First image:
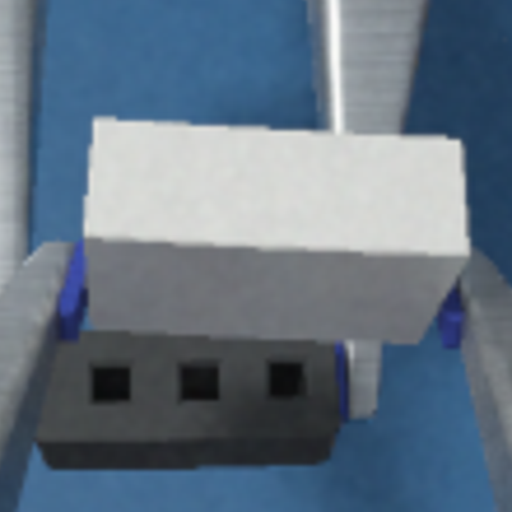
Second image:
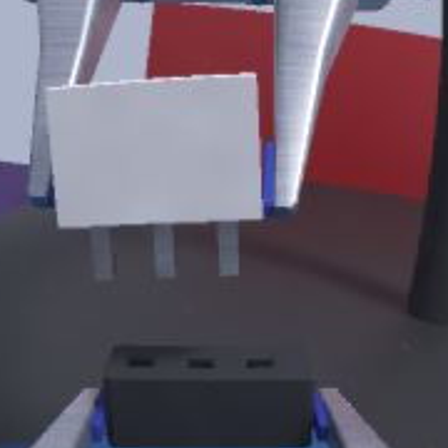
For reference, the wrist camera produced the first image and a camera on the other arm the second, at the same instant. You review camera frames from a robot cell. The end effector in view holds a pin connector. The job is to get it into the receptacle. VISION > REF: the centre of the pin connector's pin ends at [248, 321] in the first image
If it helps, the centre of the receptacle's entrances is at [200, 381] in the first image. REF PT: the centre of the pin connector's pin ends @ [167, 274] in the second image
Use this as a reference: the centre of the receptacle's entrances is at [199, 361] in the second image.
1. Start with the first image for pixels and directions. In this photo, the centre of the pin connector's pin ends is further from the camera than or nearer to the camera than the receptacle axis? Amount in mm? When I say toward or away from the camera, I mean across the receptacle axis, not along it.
2.0 mm further
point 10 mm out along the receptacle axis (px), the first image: [199, 357]
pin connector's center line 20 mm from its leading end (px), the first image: [263, 256]
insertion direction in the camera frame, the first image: [-0.03, 0.59, 0.81]
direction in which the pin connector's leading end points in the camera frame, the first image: [-0.09, 0.59, 0.80]
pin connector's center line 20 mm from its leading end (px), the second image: [159, 171]
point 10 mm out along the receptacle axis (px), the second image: [199, 315]
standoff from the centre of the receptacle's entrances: 18.8 mm
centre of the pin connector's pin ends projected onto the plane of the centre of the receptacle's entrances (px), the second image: [169, 364]
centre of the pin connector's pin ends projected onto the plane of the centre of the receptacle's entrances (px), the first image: [243, 369]
